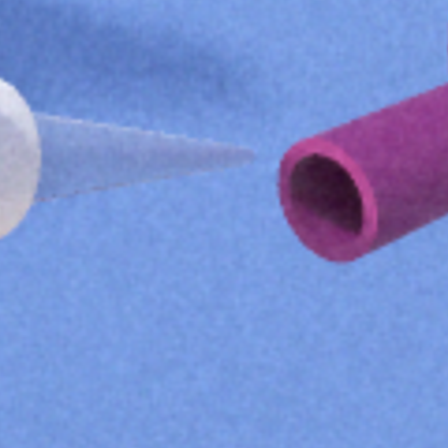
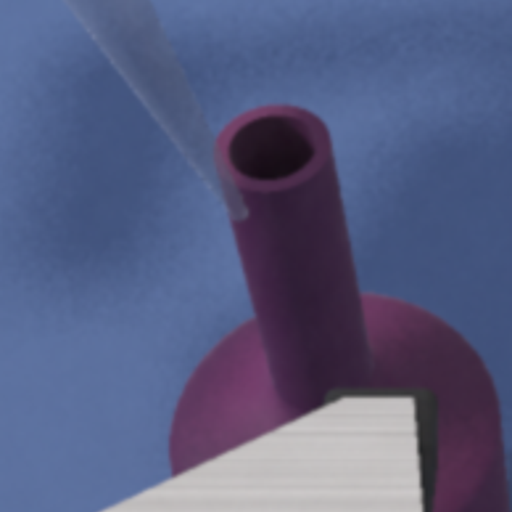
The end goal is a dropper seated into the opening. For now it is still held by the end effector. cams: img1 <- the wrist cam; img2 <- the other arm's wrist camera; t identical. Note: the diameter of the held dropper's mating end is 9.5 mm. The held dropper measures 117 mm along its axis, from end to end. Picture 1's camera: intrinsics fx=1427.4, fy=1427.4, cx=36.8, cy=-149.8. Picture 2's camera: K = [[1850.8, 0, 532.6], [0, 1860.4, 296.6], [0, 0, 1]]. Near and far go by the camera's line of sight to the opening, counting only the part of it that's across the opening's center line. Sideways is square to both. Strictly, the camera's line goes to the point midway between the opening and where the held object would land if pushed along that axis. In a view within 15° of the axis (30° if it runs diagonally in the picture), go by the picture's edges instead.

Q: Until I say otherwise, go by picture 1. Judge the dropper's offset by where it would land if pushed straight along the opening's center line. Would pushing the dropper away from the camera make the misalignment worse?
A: Yes

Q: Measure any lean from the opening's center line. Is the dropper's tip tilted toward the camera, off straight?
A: No.

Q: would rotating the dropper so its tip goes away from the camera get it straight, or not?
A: no

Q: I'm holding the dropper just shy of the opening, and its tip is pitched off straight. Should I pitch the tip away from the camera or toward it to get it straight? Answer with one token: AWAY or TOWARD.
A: TOWARD

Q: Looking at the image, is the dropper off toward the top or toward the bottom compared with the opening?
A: It's off toward the top of the image.

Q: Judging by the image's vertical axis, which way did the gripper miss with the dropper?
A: Up

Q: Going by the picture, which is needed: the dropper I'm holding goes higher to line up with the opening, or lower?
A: lower

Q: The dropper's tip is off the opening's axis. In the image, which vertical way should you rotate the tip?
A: Up
